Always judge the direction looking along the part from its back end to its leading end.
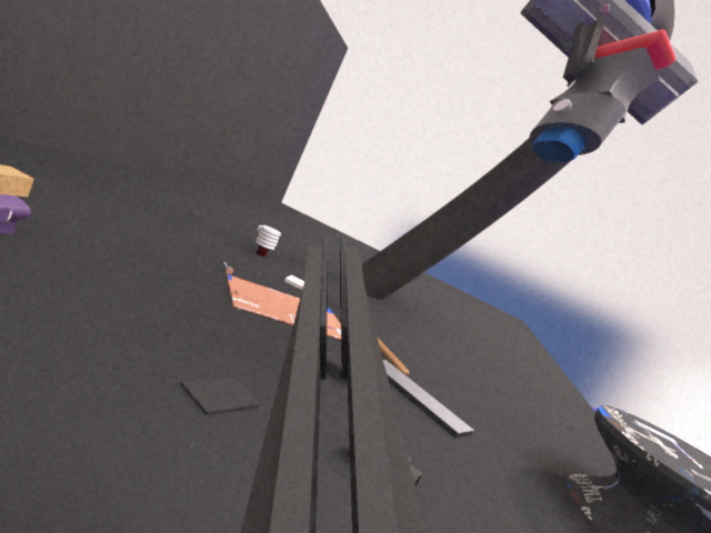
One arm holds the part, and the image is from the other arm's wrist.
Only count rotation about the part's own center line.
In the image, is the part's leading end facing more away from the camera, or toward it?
Toward
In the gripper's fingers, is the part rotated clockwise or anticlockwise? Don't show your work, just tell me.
Anticlockwise
